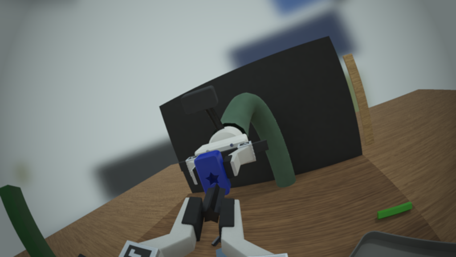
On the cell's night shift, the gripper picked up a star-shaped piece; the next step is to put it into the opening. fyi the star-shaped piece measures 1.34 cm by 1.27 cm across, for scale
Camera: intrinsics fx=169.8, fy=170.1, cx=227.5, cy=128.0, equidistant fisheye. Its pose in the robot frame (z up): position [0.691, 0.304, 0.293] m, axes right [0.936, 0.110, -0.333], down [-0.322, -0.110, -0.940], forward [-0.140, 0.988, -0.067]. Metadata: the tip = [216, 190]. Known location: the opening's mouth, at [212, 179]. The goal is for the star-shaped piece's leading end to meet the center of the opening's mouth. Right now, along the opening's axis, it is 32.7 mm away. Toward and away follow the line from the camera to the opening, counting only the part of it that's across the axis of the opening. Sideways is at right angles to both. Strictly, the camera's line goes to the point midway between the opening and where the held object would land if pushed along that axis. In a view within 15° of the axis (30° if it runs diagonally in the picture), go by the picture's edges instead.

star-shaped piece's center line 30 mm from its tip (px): [210, 214]
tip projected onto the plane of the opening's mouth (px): [222, 174]

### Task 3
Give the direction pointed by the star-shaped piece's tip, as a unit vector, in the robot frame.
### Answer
[-0.03, 1.00, 0.04]

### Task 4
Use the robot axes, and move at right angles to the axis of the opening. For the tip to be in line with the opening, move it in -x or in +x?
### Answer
-x

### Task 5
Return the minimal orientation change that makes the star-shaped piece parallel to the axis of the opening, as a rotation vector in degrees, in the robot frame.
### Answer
[-2, 0, -2]

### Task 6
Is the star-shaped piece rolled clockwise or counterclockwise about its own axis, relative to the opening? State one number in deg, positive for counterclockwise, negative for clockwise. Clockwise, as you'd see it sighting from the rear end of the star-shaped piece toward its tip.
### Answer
-16.7

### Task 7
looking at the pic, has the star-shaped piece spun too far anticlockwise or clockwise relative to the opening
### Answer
clockwise

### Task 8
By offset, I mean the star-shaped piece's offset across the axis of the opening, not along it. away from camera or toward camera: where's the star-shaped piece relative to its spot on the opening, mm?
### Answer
toward camera, 8 mm
